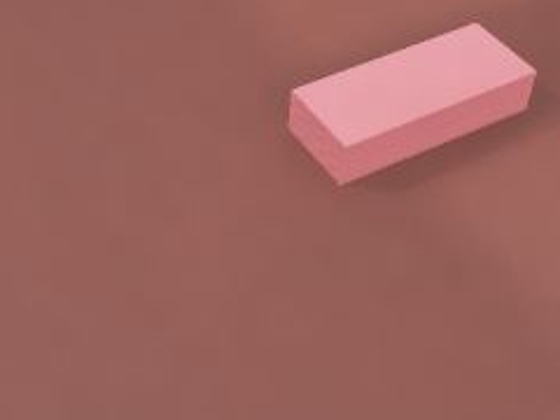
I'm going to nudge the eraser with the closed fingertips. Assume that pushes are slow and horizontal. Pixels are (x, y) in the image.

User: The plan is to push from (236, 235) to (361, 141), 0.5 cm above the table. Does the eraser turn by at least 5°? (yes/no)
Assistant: no
